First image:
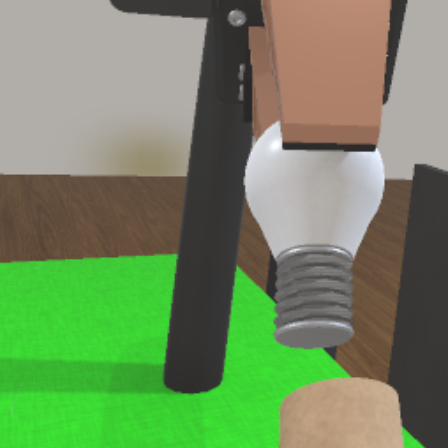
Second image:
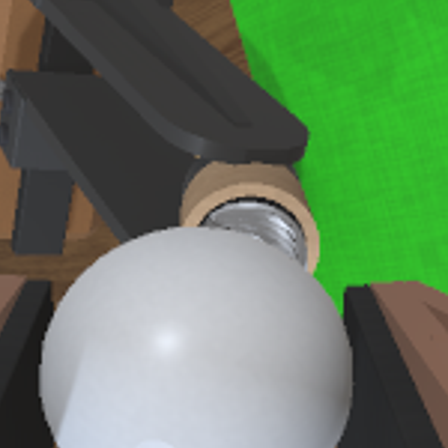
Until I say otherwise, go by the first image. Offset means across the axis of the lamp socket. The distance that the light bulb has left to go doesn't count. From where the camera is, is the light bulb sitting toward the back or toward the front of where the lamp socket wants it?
front
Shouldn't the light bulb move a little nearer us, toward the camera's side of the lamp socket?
No
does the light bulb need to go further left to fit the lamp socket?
no
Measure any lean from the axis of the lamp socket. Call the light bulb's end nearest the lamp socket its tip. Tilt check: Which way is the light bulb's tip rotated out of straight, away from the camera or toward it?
The tip is rotated 11.8° away from the camera.
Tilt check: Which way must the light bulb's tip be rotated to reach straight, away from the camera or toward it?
The tip must be rotated 11.8° toward the camera.
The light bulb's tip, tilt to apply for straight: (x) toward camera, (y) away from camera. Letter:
x
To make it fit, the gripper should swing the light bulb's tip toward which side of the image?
Right
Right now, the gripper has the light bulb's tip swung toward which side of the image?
Left
